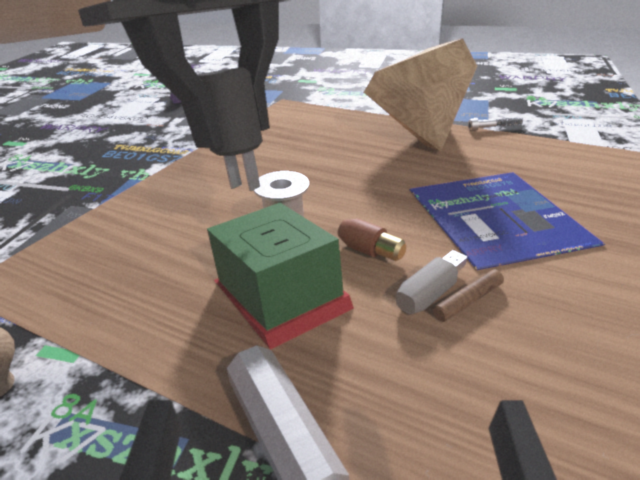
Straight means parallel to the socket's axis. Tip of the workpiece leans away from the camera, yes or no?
No
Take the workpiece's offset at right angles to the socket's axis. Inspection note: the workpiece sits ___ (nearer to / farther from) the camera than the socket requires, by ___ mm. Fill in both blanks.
Farther from, 23 mm
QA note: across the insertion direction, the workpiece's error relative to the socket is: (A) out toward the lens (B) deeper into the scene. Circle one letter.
B
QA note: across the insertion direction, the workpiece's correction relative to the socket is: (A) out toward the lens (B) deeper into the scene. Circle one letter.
A
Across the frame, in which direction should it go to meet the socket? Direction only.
right
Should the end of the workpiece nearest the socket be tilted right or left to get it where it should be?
left
